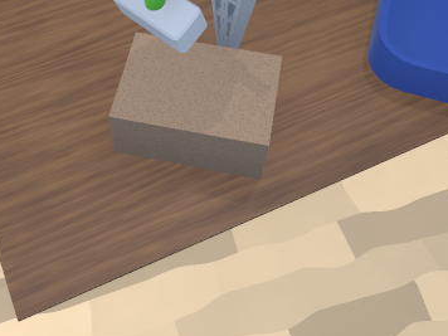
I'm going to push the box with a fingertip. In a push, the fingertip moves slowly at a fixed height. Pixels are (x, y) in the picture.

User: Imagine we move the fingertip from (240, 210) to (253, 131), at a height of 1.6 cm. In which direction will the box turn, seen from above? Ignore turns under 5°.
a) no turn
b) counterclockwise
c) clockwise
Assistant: b

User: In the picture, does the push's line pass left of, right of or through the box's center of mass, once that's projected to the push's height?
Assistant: Right of it

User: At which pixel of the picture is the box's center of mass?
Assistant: (197, 104)
